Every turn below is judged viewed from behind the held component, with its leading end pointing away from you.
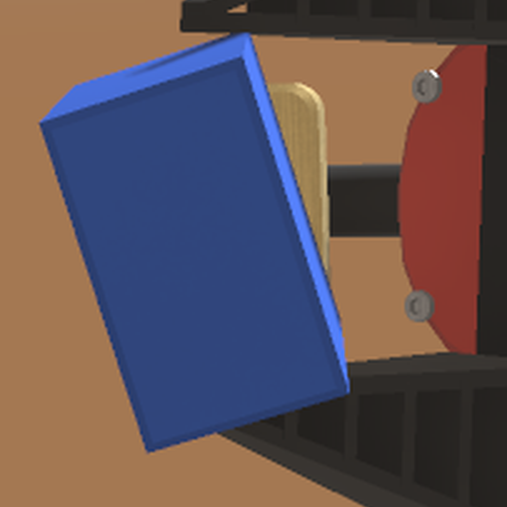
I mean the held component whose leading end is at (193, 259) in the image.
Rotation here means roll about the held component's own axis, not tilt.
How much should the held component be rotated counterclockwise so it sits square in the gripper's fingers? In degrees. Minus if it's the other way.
19
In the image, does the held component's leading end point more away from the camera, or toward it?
Toward
